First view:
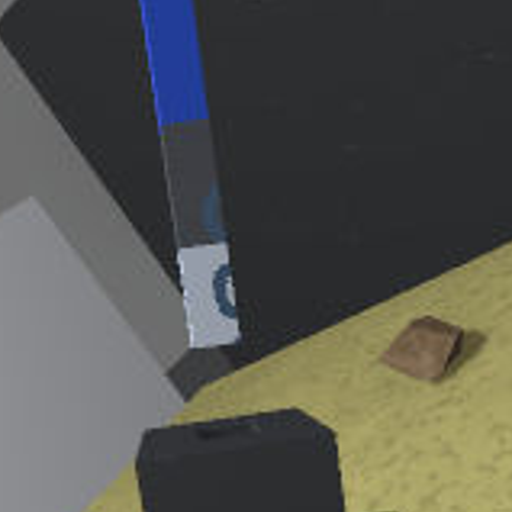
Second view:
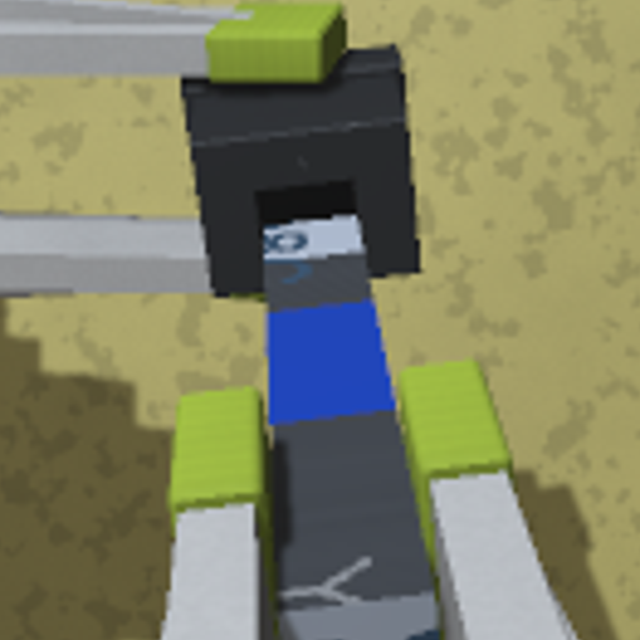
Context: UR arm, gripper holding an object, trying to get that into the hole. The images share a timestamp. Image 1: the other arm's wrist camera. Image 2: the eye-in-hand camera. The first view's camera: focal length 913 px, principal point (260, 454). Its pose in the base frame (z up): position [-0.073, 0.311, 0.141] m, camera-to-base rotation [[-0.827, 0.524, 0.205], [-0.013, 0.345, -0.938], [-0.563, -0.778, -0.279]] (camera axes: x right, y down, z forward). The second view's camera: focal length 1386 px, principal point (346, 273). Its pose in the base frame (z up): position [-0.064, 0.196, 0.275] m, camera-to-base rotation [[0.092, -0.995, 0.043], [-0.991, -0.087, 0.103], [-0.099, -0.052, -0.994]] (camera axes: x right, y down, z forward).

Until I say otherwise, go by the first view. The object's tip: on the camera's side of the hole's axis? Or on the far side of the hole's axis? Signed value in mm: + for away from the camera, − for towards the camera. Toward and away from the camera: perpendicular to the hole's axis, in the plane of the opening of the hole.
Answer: 0
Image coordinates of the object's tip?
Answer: (214, 344)
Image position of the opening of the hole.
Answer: (227, 429)
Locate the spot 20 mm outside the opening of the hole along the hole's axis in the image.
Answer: (200, 242)
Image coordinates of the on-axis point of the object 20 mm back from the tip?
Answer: (186, 152)
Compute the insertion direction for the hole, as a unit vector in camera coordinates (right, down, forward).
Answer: [0.14, 0.98, 0.15]
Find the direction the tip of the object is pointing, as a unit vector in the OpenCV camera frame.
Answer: [0.14, 0.98, 0.15]
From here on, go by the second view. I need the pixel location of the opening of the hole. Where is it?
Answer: (308, 211)
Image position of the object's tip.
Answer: (312, 241)
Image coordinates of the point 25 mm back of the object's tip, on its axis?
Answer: (324, 343)
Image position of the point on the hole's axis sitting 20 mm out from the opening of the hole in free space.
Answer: (316, 281)
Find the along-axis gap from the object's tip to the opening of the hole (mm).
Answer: 9
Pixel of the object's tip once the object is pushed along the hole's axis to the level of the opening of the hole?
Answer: (308, 211)
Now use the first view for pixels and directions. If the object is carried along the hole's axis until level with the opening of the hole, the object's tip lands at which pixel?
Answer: (227, 429)
